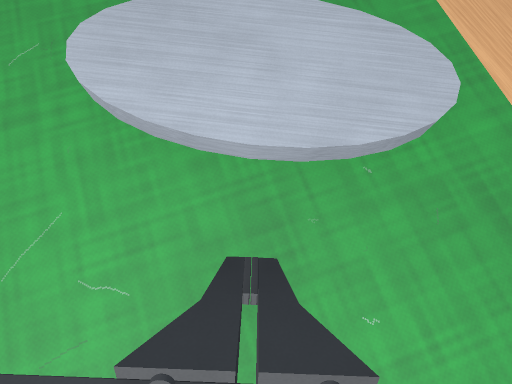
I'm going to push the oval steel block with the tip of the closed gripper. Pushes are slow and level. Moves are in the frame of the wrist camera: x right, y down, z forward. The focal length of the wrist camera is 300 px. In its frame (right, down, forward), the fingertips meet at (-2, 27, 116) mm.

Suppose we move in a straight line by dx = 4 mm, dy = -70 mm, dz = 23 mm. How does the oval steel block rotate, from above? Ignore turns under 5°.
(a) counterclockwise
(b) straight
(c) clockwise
b

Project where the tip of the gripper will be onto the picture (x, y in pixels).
(260, 100)

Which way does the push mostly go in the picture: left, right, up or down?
up

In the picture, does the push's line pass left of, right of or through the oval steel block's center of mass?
Through it

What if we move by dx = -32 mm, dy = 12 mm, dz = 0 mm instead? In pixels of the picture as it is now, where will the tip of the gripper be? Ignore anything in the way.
(167, 291)

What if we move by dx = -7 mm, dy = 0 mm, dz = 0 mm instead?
(233, 261)

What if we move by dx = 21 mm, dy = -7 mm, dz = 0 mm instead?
(306, 243)
